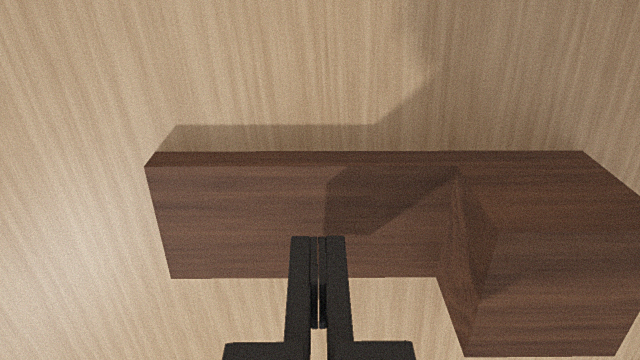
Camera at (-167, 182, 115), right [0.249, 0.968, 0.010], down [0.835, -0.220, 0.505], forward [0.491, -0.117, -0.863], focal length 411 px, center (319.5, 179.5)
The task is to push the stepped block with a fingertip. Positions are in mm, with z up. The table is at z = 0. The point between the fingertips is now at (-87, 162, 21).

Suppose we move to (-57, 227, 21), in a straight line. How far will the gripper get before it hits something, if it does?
About 34 mm

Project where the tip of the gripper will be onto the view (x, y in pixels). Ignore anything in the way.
(540, 288)

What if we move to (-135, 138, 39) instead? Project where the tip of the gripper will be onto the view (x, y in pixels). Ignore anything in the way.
(150, 169)

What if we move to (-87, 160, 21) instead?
(309, 261)
